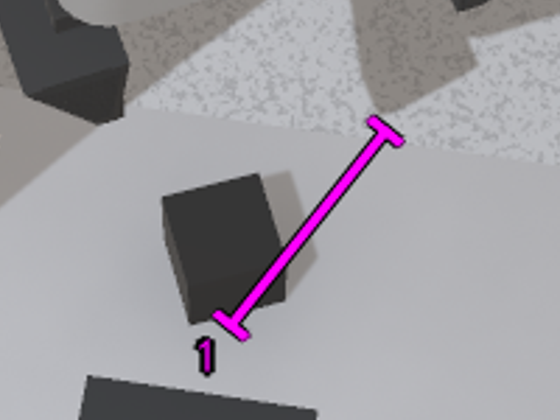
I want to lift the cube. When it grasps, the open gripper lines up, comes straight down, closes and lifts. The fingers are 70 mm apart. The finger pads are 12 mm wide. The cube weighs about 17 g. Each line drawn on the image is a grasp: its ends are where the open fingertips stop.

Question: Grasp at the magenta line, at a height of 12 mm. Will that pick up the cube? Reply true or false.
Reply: false
